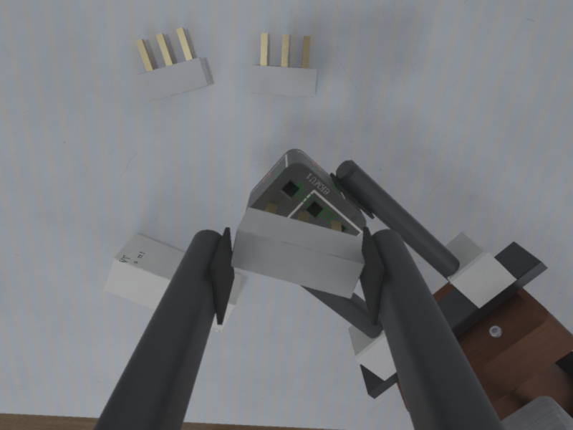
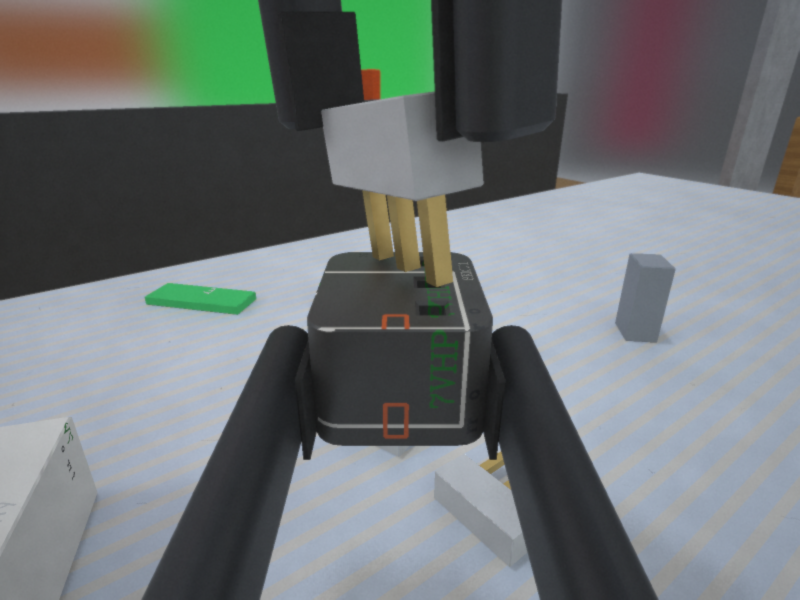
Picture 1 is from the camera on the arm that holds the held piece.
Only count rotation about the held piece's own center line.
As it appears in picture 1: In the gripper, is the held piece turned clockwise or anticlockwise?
Clockwise
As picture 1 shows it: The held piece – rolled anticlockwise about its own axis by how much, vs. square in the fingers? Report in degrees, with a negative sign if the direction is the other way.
-14
